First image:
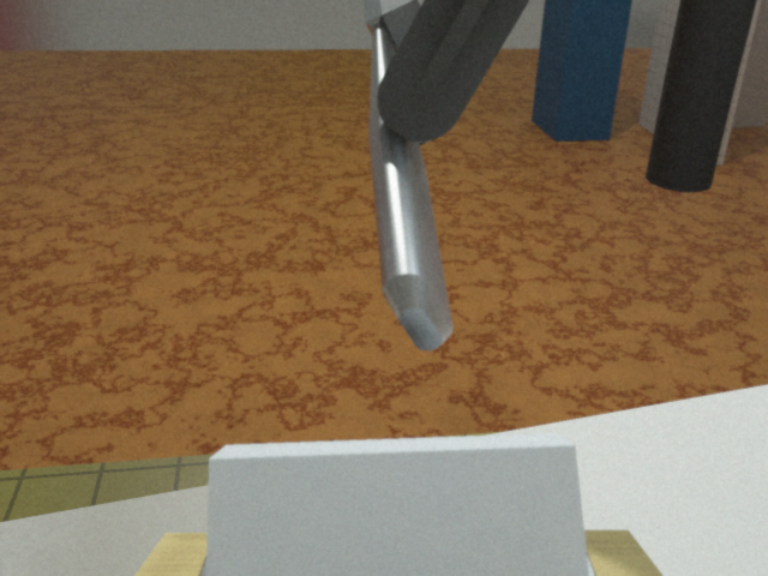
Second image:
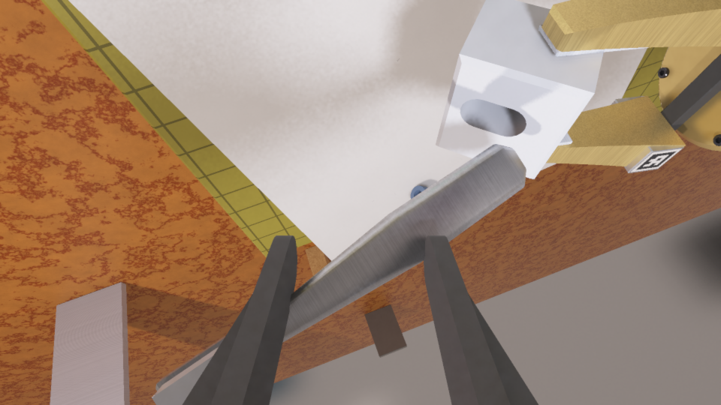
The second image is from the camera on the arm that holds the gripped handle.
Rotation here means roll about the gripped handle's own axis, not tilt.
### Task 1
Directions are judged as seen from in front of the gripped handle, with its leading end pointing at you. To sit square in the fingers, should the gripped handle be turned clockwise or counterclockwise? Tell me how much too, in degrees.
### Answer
24° clockwise

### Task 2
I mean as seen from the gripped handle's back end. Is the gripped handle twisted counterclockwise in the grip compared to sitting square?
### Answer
no

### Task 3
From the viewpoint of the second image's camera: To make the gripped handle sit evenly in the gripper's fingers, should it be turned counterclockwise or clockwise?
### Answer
counterclockwise

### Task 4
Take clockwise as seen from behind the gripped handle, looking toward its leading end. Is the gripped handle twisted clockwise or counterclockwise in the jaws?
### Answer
clockwise
